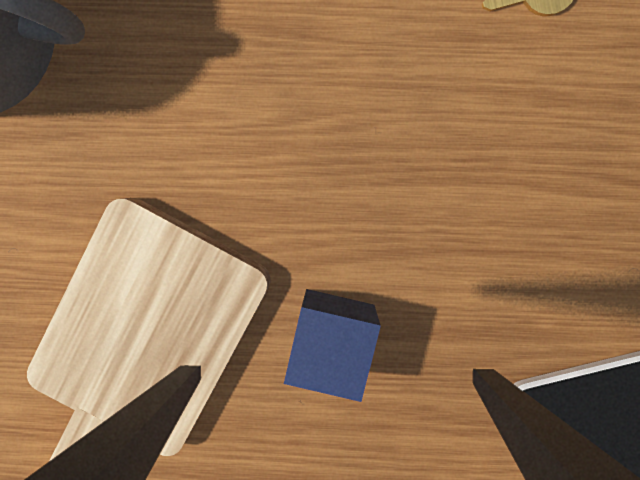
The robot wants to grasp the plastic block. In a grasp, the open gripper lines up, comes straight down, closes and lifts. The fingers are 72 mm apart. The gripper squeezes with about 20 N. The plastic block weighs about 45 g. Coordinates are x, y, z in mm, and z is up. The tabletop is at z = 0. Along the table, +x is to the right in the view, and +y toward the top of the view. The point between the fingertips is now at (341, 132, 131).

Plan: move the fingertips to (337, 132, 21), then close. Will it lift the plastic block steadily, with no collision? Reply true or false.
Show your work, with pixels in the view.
Open fingertips: (252, 287) and (404, 289)
Their height above the table: 21 mm
Way in: clear.
Between the pads: nothing. They close 2 mm to the side of it.
Answer: false

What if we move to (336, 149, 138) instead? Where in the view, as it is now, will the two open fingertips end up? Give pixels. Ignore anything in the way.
(171, 319) and (459, 322)

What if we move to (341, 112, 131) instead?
(203, 443) and (470, 448)
